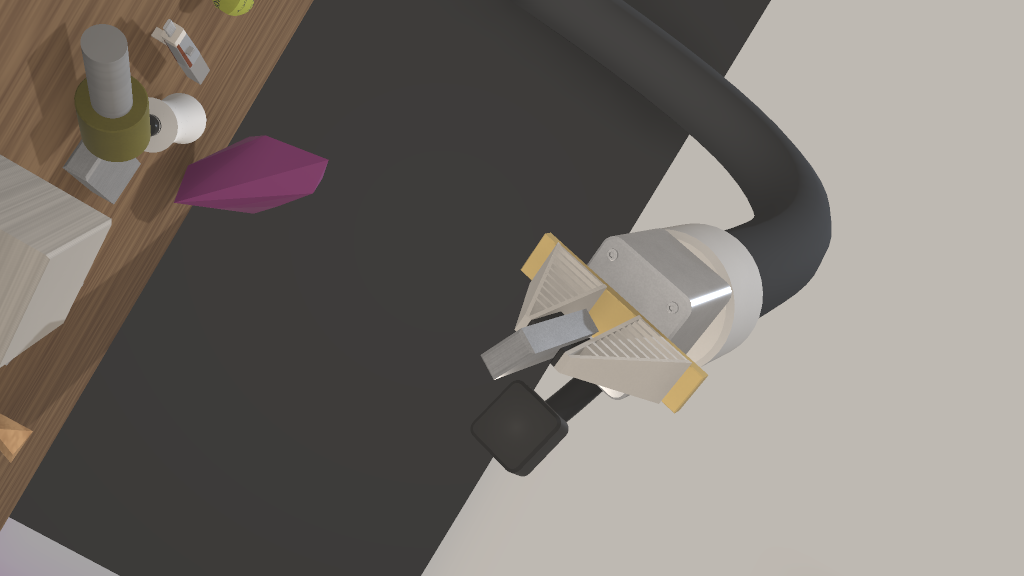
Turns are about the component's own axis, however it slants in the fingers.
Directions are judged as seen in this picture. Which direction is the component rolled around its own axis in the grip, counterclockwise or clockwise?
clockwise
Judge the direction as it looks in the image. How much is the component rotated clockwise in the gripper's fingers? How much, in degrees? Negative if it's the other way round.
+19.7
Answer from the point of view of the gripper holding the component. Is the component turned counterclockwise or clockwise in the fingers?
counterclockwise
